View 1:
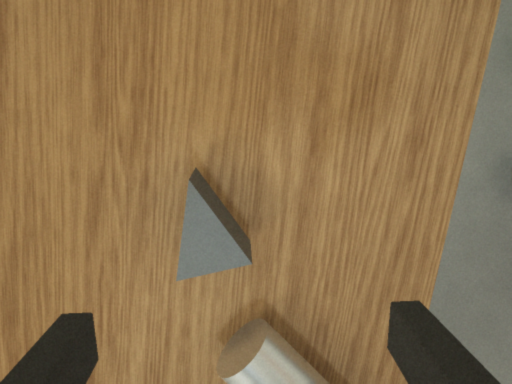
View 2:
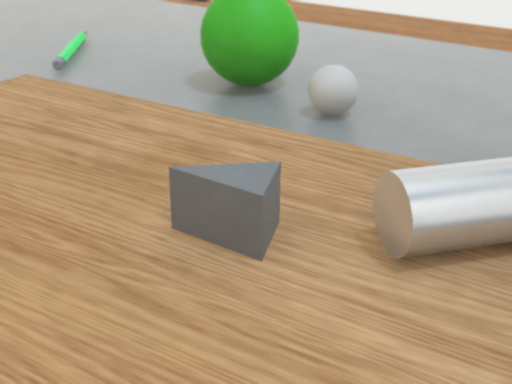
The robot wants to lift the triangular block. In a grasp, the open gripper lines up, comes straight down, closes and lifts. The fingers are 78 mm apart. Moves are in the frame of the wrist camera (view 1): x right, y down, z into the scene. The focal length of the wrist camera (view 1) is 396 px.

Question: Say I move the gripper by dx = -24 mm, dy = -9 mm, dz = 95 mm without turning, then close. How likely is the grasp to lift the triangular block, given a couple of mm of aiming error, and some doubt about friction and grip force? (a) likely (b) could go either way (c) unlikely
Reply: a

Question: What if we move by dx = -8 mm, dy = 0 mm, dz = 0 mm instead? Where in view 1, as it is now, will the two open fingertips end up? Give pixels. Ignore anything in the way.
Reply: (66, 337) and (360, 325)
